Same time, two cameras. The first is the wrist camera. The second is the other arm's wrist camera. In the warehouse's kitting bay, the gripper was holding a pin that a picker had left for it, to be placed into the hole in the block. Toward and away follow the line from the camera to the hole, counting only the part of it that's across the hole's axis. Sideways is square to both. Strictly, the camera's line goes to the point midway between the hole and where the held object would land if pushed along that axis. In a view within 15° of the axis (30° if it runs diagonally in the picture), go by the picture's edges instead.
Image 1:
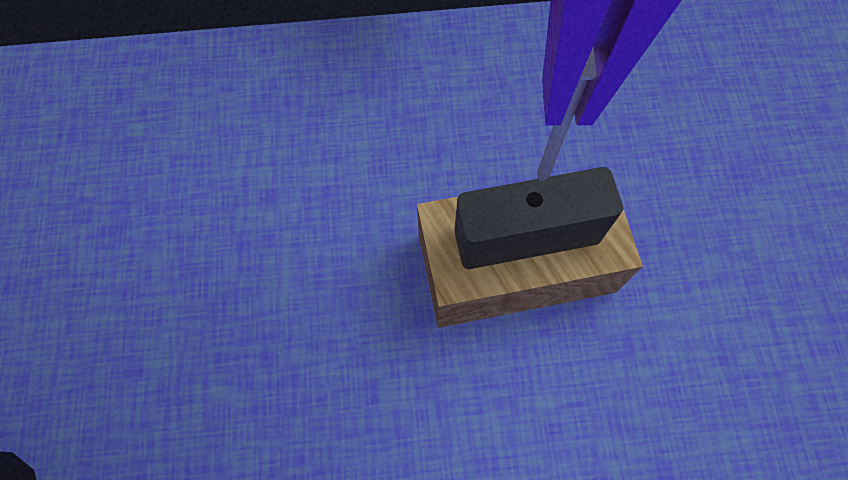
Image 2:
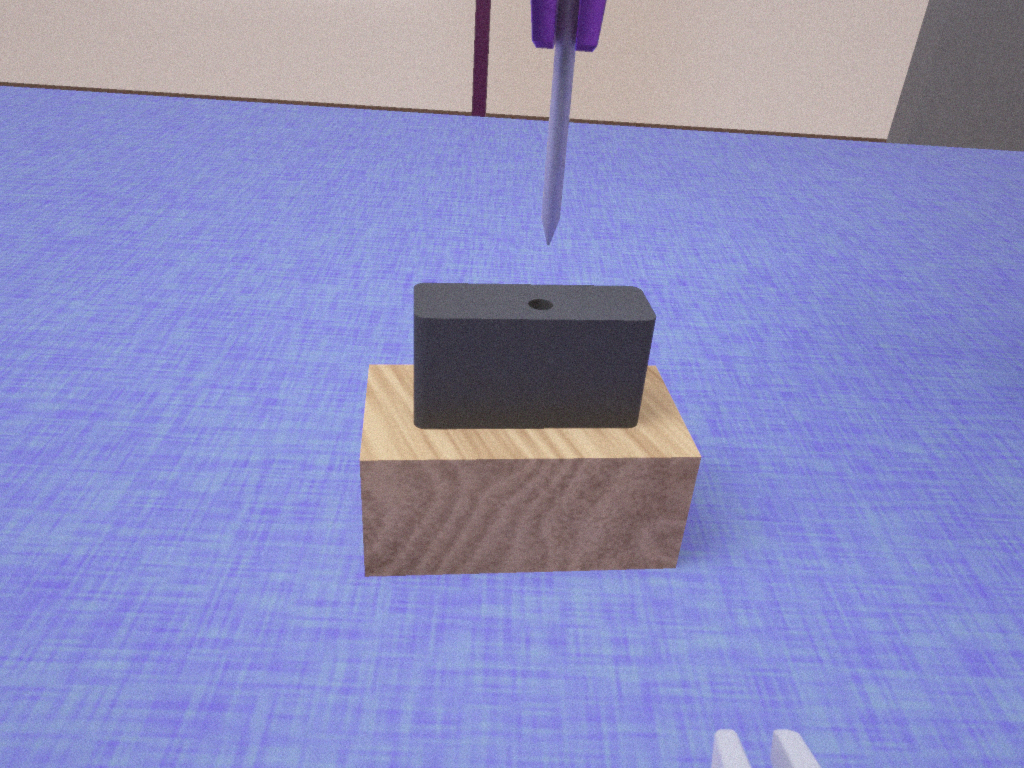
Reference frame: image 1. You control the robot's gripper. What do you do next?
It's lined up and straight, so push it straight in.
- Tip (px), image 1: (540,182)
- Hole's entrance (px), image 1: (534,199)
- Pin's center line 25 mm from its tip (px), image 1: (552,149)
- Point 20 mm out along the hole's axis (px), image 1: (543,176)
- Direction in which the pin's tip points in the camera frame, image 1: [0.00, 0.36, 0.93]
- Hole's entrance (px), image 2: (540,304)
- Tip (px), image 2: (548,244)
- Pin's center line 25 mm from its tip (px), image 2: (556,145)
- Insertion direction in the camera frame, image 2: [-0.06, 0.85, 0.52]
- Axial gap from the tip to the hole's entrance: 16.5 mm
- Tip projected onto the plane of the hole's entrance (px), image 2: (542,303)
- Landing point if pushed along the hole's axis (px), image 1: (533,200)
